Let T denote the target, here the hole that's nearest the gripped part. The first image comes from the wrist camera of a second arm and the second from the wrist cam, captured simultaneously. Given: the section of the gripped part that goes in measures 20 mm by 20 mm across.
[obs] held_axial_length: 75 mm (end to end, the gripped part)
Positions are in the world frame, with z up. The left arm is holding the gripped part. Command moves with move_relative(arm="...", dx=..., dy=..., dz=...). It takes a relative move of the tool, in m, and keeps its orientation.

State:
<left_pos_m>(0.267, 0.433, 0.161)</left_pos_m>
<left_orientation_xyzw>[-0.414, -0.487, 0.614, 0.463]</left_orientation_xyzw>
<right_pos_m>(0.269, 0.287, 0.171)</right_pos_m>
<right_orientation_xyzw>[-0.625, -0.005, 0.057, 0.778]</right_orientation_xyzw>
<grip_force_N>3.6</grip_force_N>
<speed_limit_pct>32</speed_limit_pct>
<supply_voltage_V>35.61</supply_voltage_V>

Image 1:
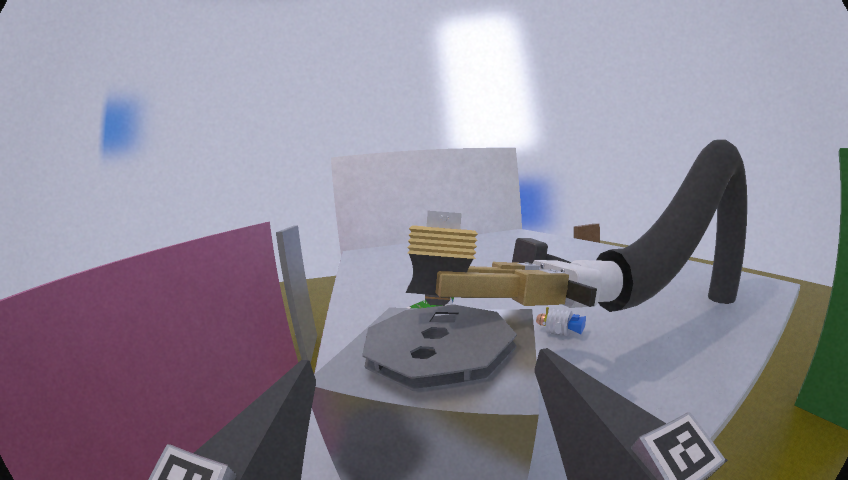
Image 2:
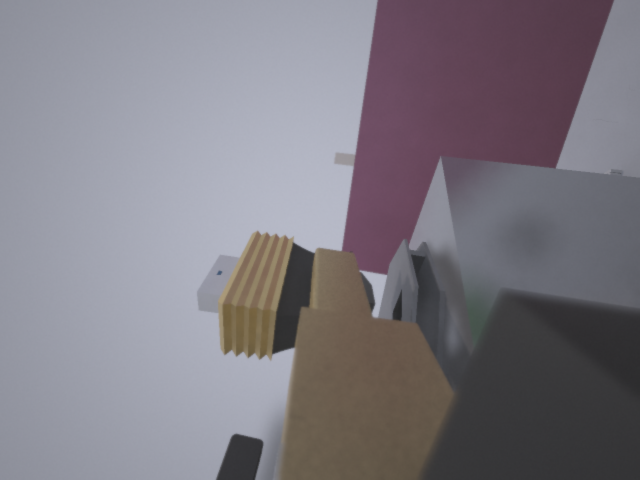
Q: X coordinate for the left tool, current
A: 0.267 m
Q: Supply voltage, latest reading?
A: 35.61 V
